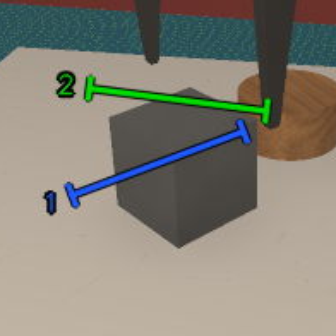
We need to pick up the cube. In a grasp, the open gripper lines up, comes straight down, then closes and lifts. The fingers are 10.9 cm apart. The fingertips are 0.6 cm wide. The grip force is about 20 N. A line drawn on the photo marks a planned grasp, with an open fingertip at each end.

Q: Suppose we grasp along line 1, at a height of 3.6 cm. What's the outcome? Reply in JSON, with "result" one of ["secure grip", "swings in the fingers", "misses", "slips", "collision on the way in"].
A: {"result": "secure grip"}
